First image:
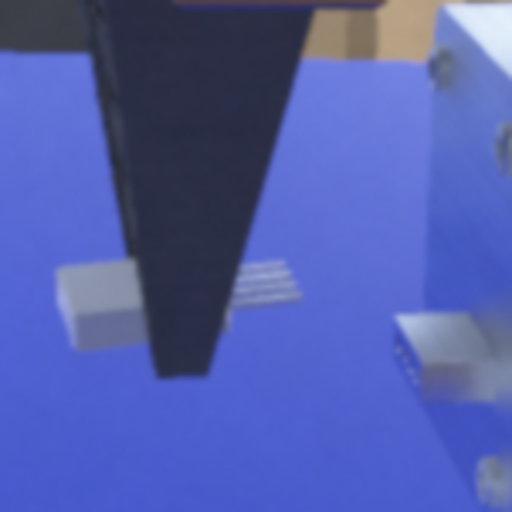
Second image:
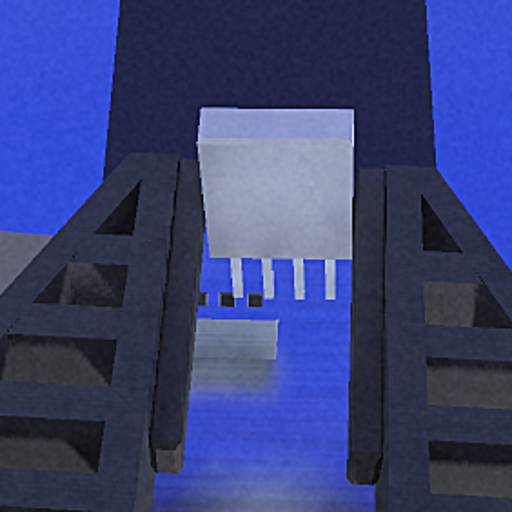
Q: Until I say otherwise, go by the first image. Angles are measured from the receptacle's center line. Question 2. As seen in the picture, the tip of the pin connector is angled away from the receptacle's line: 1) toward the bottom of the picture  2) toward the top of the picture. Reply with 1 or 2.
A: 2
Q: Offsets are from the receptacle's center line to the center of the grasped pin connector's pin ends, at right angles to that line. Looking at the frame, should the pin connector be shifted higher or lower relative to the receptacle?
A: Lower
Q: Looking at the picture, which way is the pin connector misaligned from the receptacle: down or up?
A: Up
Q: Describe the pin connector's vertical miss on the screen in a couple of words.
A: Too far up
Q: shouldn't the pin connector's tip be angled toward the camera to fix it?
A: yes
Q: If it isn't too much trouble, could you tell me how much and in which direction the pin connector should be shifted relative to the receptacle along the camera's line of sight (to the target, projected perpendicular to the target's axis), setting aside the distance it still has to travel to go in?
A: 3.8 mm toward the camera
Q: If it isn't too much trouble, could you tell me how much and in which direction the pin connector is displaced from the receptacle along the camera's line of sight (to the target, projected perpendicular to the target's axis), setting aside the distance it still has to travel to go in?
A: 3.8 mm away from the camera
